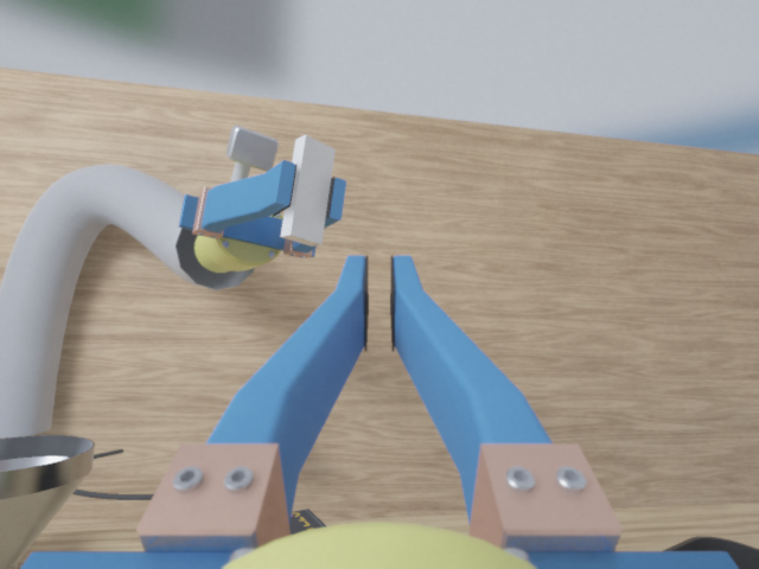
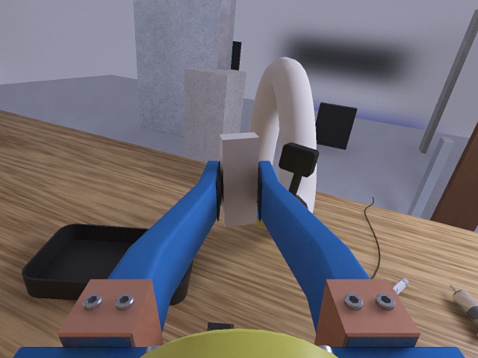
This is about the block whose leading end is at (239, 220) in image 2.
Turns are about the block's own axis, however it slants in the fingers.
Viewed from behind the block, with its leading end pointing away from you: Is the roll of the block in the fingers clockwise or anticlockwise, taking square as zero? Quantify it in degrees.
anticlockwise, 13°
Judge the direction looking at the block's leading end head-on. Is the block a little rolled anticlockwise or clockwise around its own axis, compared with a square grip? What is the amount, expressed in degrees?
clockwise, 13°
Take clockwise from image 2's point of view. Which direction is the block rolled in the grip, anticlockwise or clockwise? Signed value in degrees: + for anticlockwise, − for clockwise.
13
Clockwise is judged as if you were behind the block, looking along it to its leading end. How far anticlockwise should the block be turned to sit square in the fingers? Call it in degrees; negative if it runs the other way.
-13
